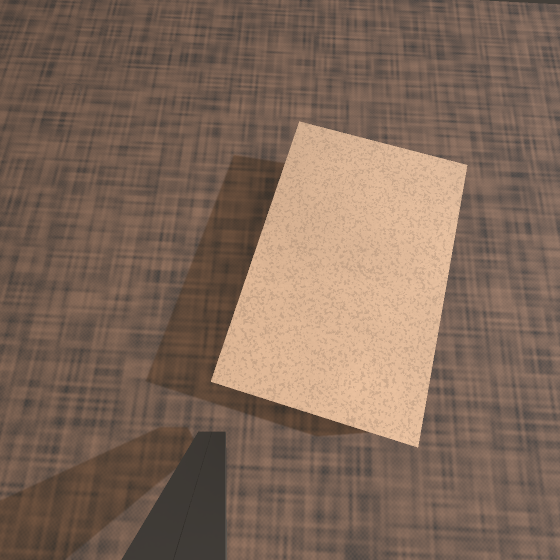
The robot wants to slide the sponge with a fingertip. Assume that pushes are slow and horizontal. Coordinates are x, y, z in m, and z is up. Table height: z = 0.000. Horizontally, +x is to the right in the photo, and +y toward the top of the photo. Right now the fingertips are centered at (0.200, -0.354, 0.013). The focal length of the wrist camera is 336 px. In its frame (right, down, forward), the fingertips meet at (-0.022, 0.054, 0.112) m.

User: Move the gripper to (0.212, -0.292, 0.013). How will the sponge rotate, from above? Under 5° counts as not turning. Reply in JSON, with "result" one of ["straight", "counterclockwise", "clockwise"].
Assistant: {"result": "clockwise"}
